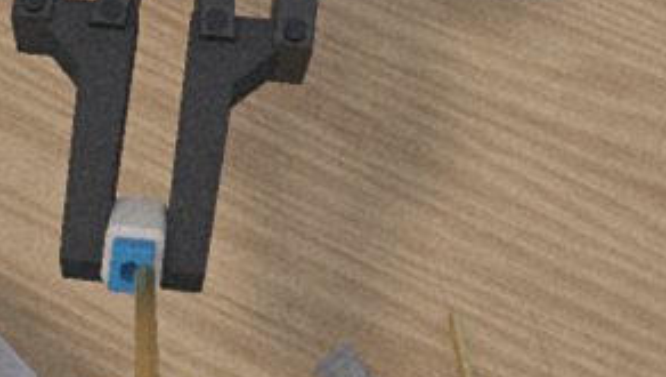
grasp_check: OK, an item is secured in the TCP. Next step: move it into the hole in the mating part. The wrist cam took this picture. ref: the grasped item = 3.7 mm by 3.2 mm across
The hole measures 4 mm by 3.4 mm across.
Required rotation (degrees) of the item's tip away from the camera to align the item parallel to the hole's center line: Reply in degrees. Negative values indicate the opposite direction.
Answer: 0.5
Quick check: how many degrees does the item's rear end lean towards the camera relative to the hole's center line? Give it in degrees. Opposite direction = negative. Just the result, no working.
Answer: -0.5
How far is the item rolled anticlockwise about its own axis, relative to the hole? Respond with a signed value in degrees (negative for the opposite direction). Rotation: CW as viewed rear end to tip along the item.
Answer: 2.8
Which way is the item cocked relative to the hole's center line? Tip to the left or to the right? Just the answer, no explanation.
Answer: Left
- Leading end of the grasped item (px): (144, 272)
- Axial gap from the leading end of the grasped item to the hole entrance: 0.3 mm
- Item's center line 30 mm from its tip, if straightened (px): (131, 352)
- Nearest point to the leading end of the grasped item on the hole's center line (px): (129, 272)
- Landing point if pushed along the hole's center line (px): (144, 272)
